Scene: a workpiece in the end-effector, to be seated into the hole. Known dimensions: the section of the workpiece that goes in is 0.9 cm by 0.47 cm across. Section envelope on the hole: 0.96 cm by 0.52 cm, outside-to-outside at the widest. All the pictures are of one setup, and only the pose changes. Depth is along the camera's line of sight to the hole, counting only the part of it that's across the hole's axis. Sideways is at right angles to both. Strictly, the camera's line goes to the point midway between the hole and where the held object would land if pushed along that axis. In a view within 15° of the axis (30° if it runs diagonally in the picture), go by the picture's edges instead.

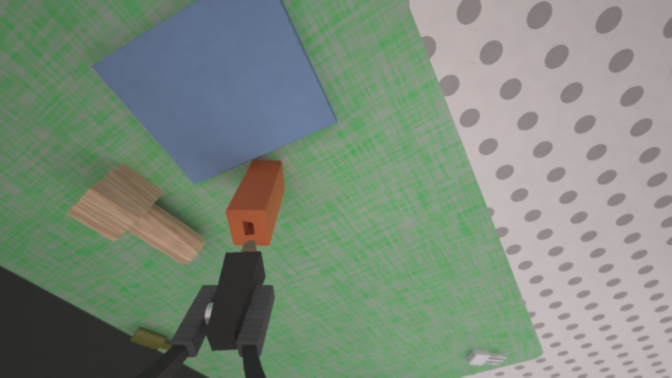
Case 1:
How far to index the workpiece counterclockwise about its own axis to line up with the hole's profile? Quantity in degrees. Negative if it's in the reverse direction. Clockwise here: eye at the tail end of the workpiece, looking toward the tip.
-1

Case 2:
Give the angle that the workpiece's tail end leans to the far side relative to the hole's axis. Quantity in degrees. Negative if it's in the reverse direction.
-5

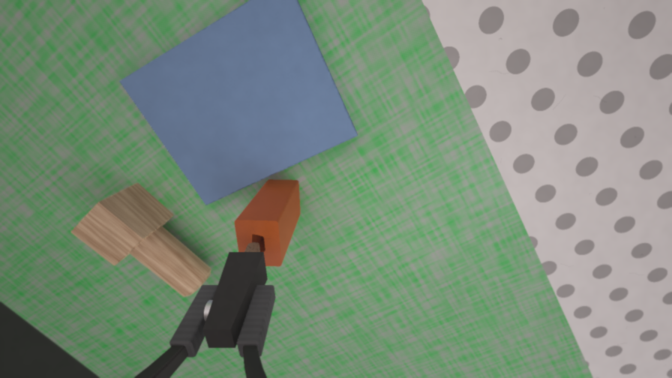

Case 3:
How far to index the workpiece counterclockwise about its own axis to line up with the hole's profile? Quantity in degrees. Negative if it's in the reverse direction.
0

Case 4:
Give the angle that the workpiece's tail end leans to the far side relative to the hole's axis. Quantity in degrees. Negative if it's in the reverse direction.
2

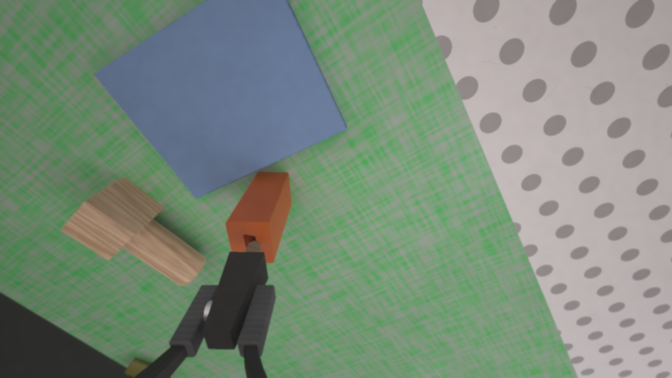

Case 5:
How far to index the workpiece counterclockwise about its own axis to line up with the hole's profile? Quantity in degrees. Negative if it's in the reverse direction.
0

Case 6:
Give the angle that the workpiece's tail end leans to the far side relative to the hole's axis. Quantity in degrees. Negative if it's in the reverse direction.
0

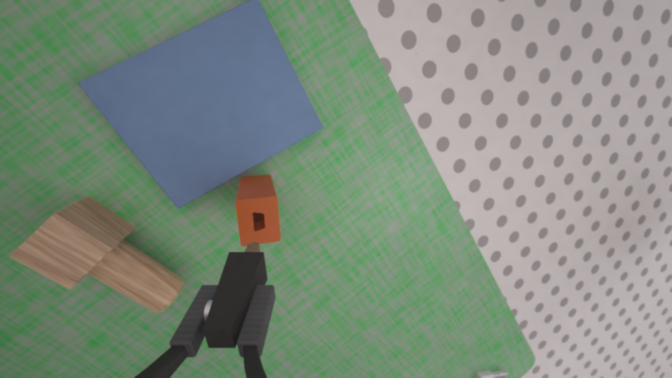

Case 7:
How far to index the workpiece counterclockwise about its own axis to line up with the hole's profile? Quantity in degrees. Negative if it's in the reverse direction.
0

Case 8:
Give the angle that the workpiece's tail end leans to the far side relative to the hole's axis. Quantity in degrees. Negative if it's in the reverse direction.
12

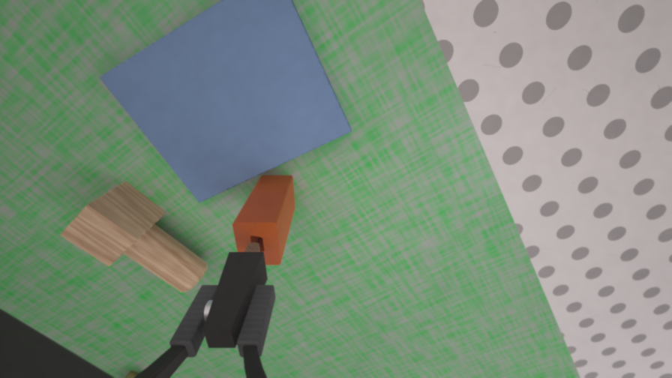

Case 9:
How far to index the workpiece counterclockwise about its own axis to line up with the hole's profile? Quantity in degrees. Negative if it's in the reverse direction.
0

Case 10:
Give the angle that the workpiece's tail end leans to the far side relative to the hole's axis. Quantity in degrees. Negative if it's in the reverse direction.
0

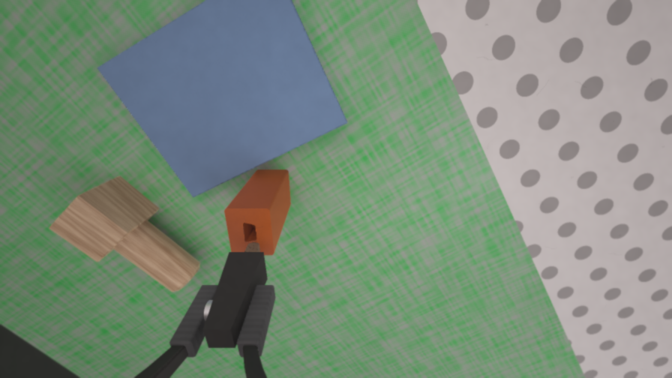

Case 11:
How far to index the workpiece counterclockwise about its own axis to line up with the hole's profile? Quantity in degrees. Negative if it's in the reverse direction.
0

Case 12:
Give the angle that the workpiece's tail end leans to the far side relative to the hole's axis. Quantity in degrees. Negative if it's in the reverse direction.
3

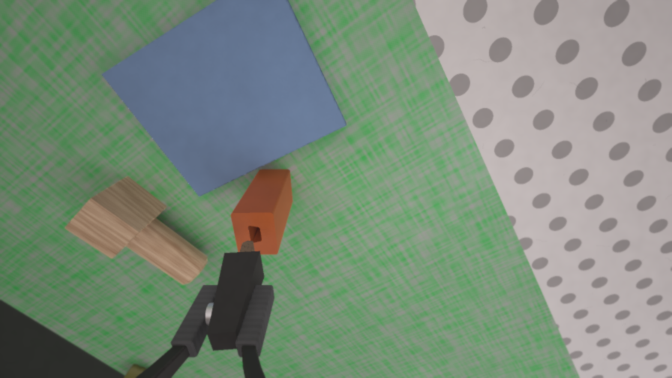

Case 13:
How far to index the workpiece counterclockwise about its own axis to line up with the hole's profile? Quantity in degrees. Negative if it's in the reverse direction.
0

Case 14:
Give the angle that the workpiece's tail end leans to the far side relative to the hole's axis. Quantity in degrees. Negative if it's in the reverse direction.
1

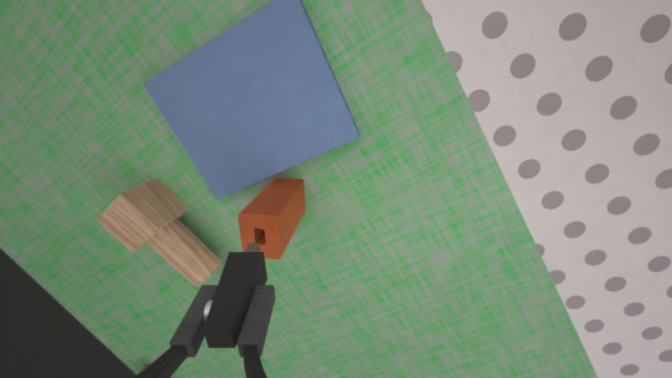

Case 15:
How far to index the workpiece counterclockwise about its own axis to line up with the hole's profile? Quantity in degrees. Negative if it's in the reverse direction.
0
